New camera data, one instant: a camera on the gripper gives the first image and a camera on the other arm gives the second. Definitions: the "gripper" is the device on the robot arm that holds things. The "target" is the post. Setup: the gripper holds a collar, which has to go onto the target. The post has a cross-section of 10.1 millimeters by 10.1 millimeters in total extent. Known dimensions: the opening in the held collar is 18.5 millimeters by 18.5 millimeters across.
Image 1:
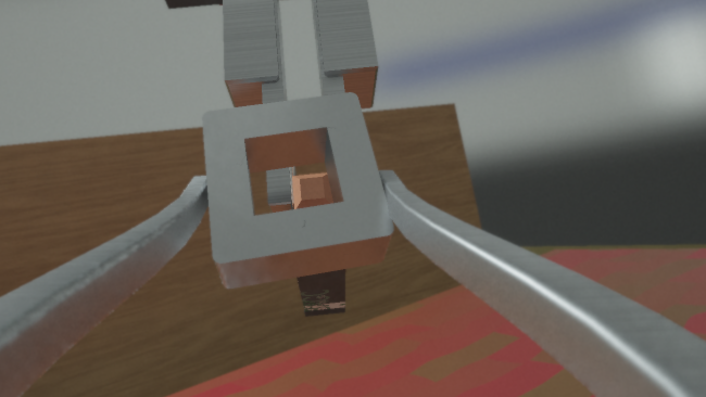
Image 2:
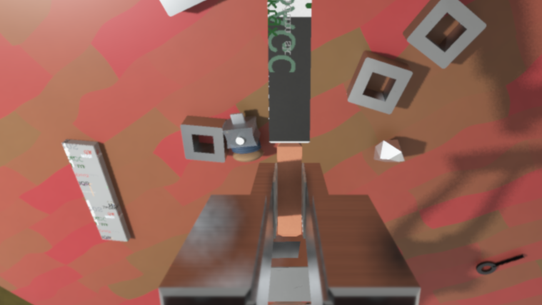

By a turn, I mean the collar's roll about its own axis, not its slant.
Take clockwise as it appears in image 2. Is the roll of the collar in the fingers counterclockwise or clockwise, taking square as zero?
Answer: clockwise
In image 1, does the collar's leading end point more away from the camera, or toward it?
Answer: away
